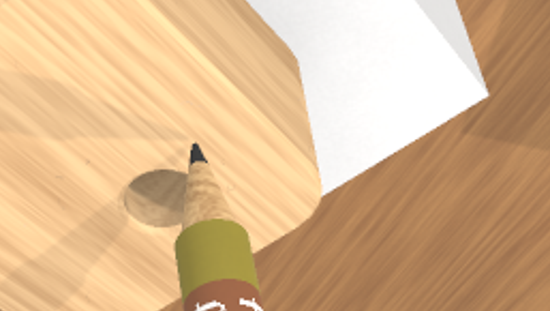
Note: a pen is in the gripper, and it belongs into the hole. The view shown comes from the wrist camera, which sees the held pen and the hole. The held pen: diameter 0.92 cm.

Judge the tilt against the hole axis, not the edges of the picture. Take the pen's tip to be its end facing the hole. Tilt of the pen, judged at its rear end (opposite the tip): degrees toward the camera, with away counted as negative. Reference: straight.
-6°
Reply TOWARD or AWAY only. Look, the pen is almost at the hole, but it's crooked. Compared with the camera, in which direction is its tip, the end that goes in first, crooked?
TOWARD
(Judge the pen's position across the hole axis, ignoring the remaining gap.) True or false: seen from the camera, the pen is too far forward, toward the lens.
True
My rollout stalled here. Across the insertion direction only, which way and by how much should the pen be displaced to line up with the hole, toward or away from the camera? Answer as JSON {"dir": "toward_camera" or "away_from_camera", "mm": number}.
{"dir": "away_from_camera", "mm": 11}
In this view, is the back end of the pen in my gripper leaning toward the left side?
No
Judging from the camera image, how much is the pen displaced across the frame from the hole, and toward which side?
5 mm toward the right
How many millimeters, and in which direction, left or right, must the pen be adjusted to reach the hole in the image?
5 mm, left
